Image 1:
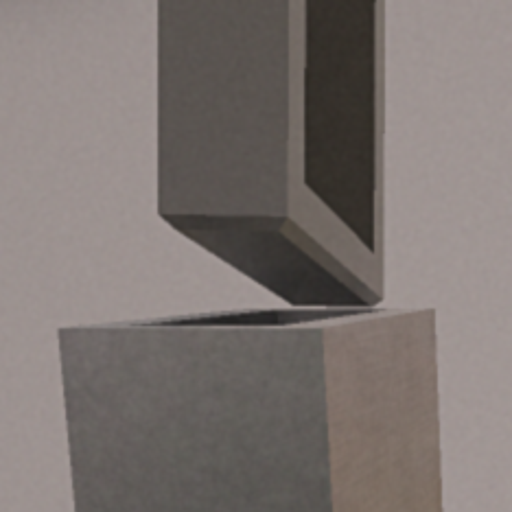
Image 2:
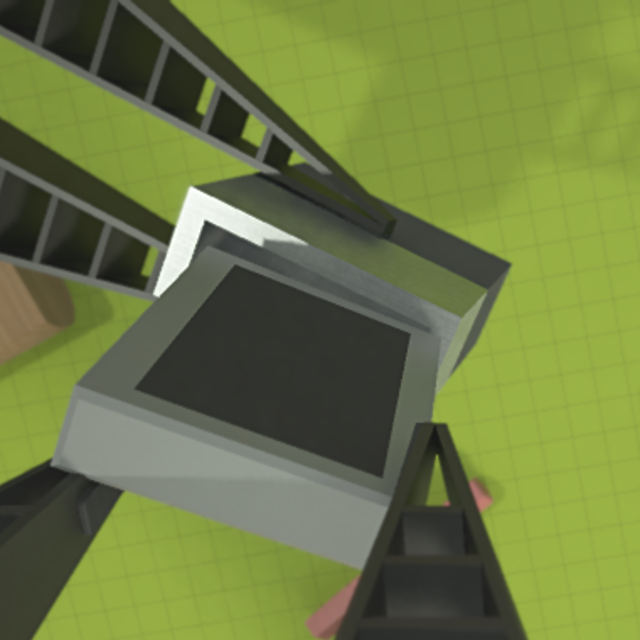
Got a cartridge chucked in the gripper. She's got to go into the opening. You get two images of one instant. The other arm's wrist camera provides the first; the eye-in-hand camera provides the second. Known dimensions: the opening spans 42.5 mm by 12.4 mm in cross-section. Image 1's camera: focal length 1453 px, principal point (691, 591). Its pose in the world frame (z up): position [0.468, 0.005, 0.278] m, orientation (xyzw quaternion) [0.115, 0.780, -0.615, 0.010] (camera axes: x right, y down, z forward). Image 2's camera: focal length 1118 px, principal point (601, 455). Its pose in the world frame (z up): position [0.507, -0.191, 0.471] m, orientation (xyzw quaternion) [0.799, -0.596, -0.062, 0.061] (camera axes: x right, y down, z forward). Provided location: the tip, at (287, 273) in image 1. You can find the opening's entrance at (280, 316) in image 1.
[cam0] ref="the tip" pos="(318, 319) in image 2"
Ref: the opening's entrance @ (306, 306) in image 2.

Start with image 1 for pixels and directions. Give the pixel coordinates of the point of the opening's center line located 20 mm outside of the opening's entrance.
(266, 93)

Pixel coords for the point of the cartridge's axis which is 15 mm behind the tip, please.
(287, 116)

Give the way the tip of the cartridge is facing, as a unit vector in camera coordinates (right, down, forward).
[-0.01, 1.00, 0.03]

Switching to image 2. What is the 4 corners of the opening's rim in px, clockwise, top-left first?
(204, 219), (431, 328), (404, 390), (181, 284)

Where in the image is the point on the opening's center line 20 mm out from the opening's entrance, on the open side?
(265, 330)

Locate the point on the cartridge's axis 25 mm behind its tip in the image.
(295, 368)

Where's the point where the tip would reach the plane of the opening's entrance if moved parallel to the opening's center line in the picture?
(325, 314)

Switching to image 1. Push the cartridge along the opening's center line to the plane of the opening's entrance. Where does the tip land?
(289, 314)

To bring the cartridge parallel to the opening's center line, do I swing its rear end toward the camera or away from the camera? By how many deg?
10° toward

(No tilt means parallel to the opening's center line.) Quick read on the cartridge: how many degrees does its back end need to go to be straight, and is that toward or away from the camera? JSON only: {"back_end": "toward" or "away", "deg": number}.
{"back_end": "toward", "deg": 10}

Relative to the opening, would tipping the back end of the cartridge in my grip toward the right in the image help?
No

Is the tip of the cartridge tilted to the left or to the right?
The tip is tilted to the left.

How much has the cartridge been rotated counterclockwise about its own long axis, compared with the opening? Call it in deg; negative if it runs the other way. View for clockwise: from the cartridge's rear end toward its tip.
1

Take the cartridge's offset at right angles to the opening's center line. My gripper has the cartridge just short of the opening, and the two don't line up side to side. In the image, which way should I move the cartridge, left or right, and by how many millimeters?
Left, 0.9 mm

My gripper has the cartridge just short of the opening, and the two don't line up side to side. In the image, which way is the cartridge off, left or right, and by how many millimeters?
Right, 0.9 mm

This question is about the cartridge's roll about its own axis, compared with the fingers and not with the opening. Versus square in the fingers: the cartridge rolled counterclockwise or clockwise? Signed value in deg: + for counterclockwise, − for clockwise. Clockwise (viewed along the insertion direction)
-24

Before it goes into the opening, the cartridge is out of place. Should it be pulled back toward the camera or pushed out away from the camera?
Pulled back

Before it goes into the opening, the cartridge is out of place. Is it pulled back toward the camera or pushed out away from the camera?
Pushed out

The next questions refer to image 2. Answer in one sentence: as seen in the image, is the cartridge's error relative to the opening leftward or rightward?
Its error is rightward.
